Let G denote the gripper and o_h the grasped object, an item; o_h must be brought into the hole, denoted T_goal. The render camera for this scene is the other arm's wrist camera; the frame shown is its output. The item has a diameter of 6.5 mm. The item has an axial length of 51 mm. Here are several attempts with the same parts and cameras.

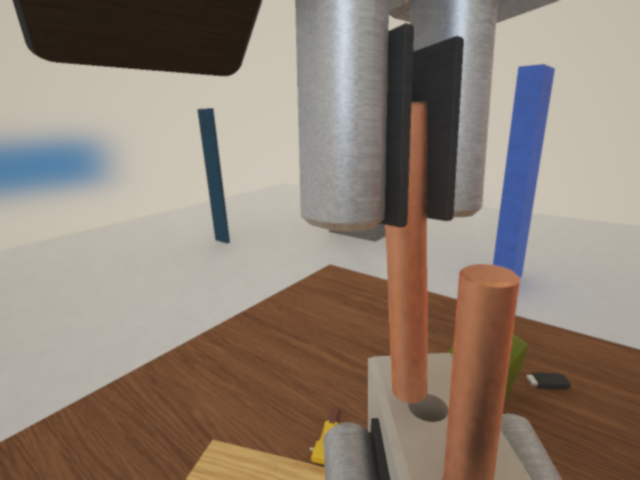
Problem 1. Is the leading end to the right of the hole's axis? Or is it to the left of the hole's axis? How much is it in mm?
Left, 3 mm

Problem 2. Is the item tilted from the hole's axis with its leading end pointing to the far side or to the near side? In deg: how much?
Far side, 3 degrees

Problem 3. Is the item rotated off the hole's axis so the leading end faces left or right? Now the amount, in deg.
Right, 3 degrees
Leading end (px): (409, 391)
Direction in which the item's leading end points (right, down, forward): [0.10, 0.94, 0.32]

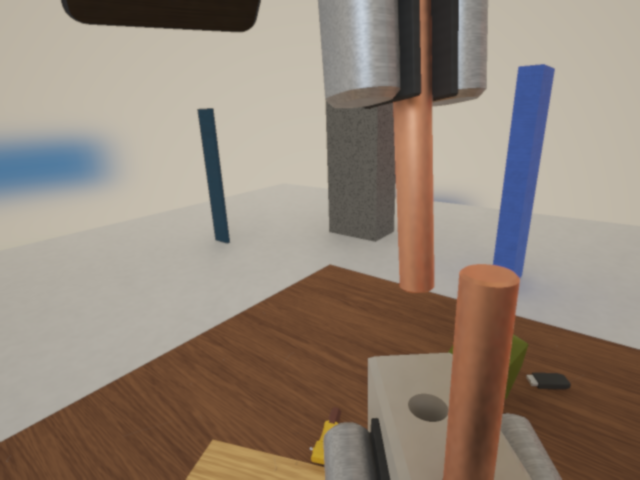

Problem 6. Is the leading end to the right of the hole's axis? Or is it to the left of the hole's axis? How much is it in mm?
Left, 3 mm

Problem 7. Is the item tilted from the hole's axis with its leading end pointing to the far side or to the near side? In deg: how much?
Near side, 3 degrees

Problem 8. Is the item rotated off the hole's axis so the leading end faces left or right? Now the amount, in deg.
Right, 4 degrees
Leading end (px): (416, 287)
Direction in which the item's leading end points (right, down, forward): [0.08, 0.97, 0.22]

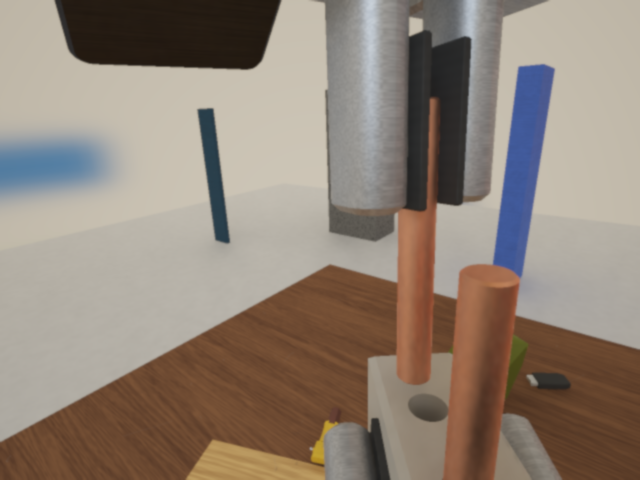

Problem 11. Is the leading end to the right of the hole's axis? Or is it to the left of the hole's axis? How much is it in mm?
Left, 3 mm

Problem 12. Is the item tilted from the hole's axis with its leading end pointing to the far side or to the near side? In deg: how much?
Near side, 3 degrees

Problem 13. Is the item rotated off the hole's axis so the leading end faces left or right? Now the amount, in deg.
Right, 1 degree
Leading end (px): (413, 375)
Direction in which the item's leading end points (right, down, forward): [0.04, 0.97, 0.24]

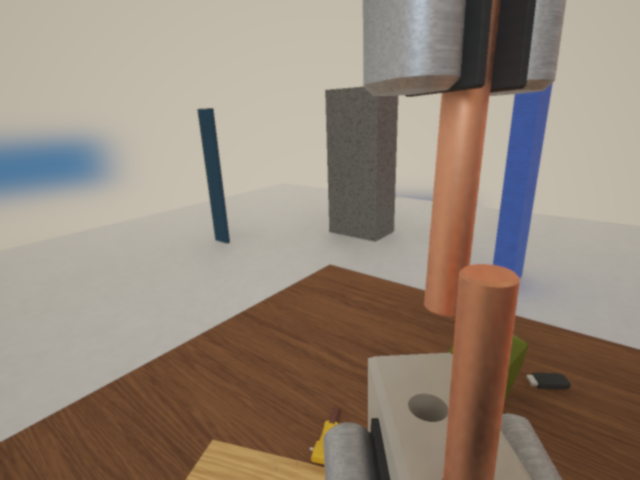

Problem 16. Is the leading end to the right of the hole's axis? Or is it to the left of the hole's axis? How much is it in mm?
Right, 2 mm

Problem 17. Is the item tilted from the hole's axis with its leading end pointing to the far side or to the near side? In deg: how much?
Near side, 2 degrees

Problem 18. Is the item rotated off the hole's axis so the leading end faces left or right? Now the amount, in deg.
Left, 2 degrees
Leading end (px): (443, 308)
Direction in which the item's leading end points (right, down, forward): [0.00, 0.96, 0.27]
